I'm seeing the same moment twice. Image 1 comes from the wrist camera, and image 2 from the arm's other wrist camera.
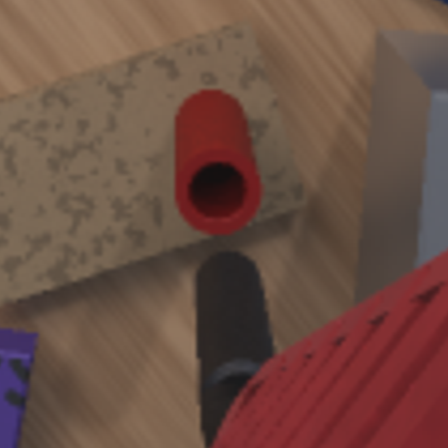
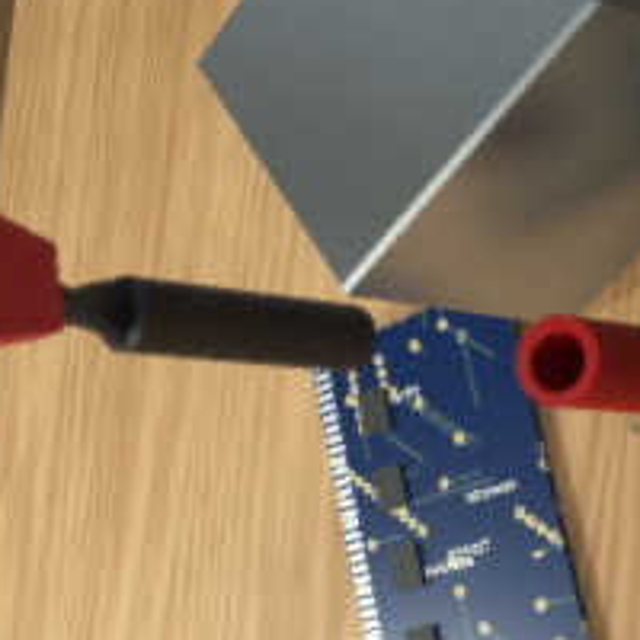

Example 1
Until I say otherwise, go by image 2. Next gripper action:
It's lined up and straight, so guide it straight in.
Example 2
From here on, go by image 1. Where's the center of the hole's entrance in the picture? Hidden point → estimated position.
(218, 191)
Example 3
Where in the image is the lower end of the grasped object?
(227, 282)
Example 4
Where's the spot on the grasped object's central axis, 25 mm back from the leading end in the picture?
(237, 370)
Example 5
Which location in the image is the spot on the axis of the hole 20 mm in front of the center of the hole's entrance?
(223, 236)
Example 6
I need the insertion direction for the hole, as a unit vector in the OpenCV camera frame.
[-0.05, -0.04, 1.00]
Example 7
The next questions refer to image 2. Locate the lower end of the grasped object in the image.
(354, 339)
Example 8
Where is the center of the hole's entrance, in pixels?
(556, 360)
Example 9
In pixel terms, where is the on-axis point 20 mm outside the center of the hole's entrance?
(453, 349)
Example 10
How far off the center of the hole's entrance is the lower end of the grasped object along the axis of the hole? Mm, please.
36.7 mm
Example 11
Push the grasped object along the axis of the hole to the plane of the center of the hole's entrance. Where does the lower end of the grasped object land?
(556, 360)
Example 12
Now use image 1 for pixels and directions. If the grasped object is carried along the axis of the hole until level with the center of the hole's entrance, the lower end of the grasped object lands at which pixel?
(217, 192)
